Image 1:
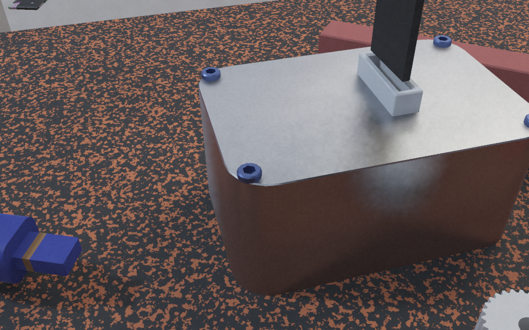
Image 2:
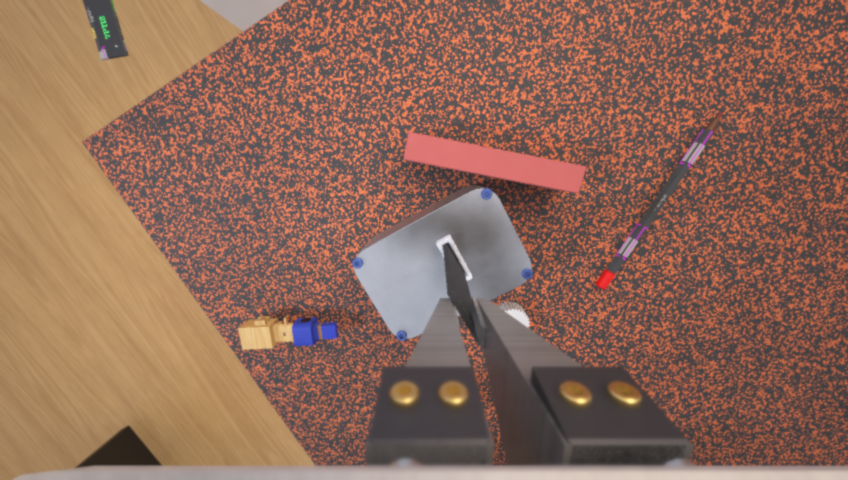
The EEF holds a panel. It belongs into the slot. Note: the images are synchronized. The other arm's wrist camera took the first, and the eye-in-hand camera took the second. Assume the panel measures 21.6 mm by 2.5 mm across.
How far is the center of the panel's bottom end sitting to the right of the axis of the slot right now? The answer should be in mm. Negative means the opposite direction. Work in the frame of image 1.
0
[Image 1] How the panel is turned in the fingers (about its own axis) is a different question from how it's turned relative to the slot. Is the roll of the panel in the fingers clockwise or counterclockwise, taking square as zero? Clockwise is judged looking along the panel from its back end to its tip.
counterclockwise
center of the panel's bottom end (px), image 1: (389, 65)
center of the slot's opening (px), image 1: (389, 70)
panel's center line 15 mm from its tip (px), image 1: (395, 20)
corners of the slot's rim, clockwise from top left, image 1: (367, 54), (380, 52), (413, 87), (399, 90)
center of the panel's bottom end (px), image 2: (454, 261)
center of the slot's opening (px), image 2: (454, 261)
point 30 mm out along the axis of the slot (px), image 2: (458, 278)
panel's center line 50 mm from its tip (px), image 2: (460, 292)
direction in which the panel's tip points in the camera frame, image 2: [0.04, -0.21, 0.98]
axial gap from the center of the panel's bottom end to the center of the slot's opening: 1 mm
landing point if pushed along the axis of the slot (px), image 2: (454, 260)
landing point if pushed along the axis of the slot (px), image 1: (388, 69)
